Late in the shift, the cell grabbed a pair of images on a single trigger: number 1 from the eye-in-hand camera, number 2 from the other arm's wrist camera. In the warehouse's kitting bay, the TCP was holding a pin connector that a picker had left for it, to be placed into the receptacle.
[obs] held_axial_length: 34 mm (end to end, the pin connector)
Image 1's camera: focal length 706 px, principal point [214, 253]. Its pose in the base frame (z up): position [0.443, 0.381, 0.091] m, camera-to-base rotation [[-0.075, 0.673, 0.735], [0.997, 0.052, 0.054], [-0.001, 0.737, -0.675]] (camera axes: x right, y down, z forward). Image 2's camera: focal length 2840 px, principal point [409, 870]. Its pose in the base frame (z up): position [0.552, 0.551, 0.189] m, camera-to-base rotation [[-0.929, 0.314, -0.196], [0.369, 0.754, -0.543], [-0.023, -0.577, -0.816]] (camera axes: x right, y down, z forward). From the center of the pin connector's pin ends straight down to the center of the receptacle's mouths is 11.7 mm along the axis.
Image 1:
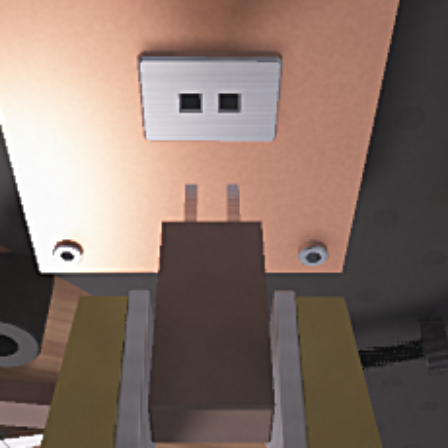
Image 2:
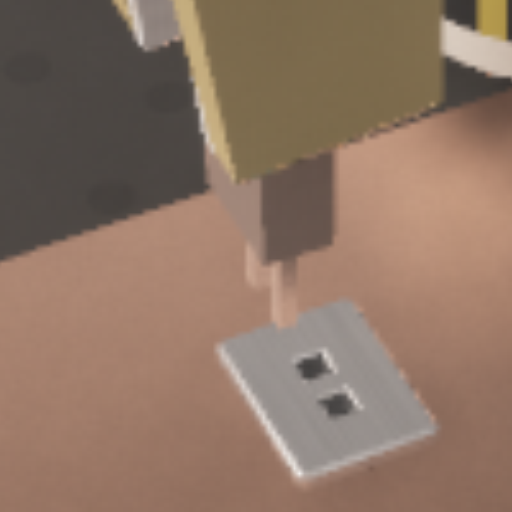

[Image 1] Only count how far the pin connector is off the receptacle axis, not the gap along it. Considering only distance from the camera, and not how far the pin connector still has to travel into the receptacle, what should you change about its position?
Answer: Move it closer to the camera
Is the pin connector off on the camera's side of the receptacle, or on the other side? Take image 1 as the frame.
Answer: the other side
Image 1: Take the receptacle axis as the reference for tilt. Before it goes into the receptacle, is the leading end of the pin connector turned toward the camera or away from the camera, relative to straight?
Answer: away
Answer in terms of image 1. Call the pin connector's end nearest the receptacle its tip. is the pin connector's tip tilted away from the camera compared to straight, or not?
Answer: yes
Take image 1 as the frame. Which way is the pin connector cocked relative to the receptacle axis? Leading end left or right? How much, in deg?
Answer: 0°
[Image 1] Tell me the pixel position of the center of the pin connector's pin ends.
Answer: [212, 188]
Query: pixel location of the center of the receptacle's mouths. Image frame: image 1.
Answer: [210, 103]
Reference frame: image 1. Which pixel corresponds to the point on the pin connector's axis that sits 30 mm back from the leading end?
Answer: [211, 391]
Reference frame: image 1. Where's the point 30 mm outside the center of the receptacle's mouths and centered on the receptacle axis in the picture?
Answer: [208, 277]
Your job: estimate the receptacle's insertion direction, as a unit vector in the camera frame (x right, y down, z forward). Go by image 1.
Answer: [0.00, -0.74, 0.68]
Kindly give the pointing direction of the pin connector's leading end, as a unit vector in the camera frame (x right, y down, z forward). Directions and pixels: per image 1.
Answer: [0.00, -0.70, 0.71]
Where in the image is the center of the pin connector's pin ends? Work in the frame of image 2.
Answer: [271, 301]
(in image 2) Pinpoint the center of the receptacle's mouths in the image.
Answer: [326, 383]
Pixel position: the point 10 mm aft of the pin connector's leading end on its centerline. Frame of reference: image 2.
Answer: [269, 206]
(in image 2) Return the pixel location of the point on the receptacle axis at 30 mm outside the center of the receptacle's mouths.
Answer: [307, 104]
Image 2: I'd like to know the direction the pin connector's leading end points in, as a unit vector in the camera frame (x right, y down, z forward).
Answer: [-0.02, 0.59, 0.80]
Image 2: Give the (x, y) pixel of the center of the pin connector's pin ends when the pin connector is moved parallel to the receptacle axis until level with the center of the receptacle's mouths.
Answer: [279, 402]
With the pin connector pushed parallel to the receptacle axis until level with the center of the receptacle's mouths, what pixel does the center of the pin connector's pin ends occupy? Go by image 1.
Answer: [212, 130]
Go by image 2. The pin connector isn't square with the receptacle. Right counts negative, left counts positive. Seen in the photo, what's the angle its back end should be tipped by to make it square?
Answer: 3°
